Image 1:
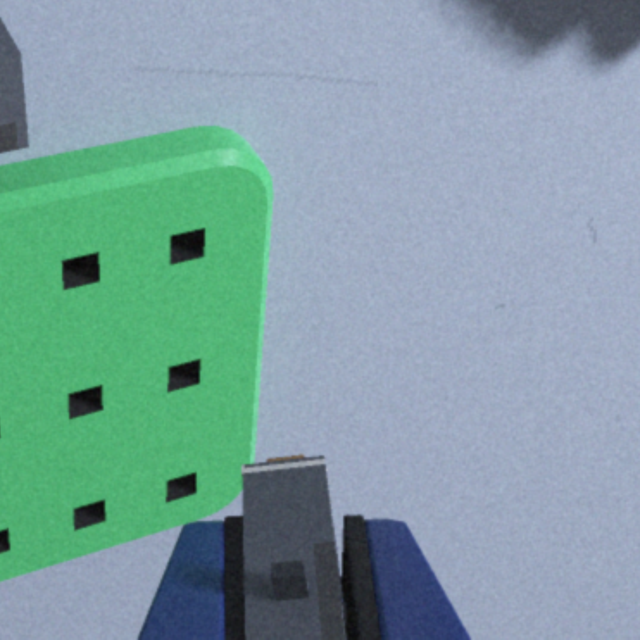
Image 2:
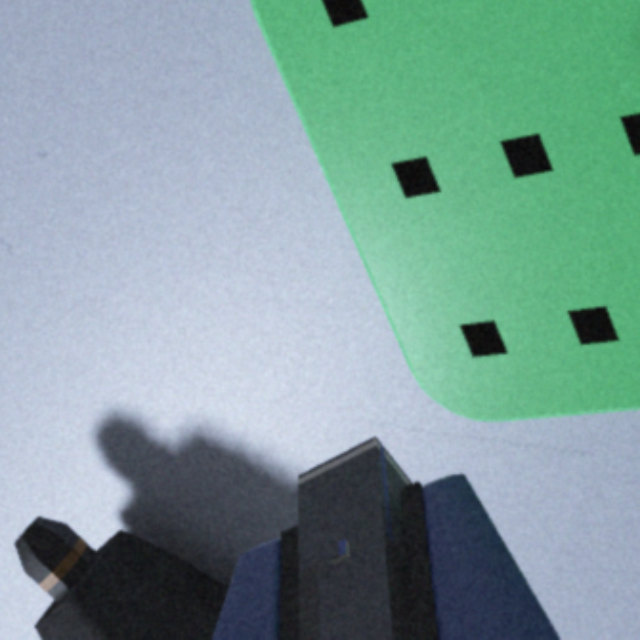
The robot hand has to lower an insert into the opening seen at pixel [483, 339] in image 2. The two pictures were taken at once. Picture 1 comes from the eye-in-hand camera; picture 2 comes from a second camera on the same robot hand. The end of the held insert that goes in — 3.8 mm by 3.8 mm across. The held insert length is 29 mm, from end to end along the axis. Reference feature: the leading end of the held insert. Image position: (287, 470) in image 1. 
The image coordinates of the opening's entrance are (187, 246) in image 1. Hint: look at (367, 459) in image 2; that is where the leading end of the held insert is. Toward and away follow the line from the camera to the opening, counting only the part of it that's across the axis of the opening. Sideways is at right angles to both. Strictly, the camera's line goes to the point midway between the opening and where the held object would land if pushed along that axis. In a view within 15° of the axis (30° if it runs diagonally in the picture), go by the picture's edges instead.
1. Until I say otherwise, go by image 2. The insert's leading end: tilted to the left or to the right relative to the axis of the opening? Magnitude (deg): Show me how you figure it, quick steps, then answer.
Leading end at (367, 459)
10 mm back along its center line: (372, 539)
If it were straight, that would be at (323, 534)
The difference has a component of 45.5 px to the right
At about 12.1 px/mm, that's 45.5 / 12.1 = 3.8 mm
Its rear end leans asin(3.8 / 10) = 22° that way, so its leading end points to the left
Answer: 22° left
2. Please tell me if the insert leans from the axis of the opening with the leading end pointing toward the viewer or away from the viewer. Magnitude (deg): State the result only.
11° away
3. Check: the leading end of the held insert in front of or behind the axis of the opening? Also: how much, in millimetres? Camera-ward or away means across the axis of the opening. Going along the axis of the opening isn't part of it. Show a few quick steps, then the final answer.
Image 2: leading end at (367, 459), opening at (483, 339)
Image 1: leading end at (287, 470), opening at (187, 246)
Let g be the gap along the axis, d the offset away from image 2's camera, and s the offset to the right in image 2
s ≈ -4.2 mm
In image 2 it looks 14.6 mm out along the axis: 0.64 g + 0.77 d + 0.02 s = 14.6
In image 1 it looks 24.2 mm out along the axis: 0.69 g - 0.24 d - 0.68 s = 24.2
Solving: g = 29.1 mm, d = -5.2 mm
Answer: 5.2 mm in front
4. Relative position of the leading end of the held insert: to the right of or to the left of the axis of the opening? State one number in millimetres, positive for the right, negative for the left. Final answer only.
-4.2
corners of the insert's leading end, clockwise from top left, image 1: (266, 457), (304, 453), (308, 483), (271, 487)
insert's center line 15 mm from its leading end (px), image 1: (295, 582)
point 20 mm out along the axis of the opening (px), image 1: (259, 360)
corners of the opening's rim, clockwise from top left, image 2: (458, 324), (494, 320), (508, 353), (472, 357)
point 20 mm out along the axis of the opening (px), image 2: (421, 455)
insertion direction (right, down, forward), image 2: [0.41, -0.42, 0.81]
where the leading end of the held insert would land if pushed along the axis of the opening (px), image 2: (467, 287)
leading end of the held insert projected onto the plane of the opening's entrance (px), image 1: (181, 291)
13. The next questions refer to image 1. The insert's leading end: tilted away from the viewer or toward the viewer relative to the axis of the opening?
away
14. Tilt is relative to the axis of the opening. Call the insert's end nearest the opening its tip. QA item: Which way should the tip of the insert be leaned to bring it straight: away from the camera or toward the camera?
The tip should be leaned 18° toward the camera.
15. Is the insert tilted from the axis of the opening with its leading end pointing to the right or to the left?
right
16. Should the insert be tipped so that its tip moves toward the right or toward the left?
Its tip should move toward the left.
